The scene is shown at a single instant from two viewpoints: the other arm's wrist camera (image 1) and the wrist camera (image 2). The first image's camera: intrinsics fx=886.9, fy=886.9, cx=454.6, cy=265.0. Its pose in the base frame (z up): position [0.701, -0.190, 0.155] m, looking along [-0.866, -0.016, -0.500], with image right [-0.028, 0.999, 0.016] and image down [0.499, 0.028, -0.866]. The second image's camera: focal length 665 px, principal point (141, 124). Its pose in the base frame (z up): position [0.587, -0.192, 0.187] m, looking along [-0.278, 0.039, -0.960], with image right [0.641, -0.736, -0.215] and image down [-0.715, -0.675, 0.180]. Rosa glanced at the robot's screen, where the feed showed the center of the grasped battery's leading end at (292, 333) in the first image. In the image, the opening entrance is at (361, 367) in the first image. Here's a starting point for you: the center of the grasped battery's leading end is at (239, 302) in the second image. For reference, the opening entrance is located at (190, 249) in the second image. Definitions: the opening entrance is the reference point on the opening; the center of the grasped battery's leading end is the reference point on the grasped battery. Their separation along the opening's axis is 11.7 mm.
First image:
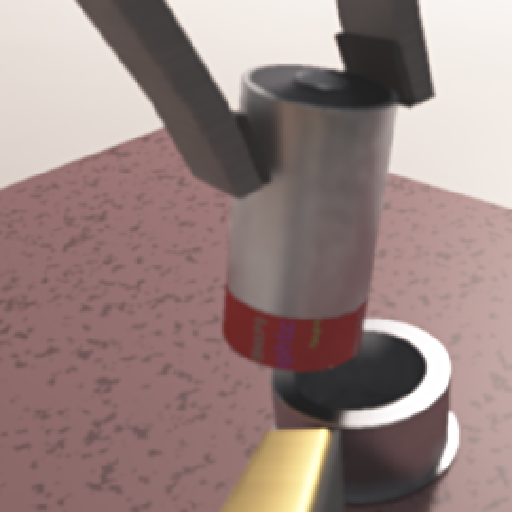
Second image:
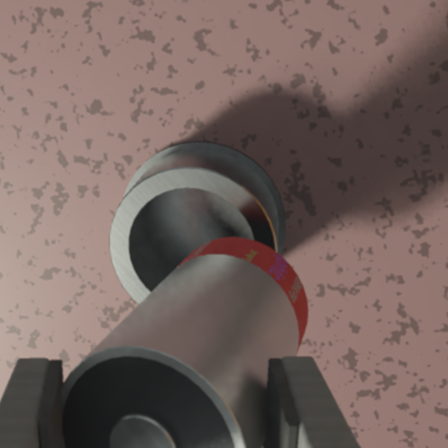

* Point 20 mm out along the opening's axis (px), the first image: (358, 299)
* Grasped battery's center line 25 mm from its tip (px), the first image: (303, 239)
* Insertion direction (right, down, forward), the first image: [-0.02, 0.87, 0.50]
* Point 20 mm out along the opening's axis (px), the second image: (178, 280)
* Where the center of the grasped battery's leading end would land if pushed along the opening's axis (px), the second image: (242, 282)
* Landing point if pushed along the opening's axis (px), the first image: (296, 373)
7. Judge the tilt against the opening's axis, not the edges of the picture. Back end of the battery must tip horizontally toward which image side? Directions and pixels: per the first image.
Left
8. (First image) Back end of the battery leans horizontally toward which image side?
Right
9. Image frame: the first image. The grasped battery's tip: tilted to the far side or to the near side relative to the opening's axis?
Near side
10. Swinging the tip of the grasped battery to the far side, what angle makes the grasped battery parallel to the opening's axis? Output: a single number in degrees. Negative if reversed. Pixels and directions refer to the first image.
2.8
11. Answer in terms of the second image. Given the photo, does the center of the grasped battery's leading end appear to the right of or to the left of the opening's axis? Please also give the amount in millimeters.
15 mm right
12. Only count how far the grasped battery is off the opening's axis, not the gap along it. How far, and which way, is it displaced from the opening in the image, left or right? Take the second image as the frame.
15 mm right
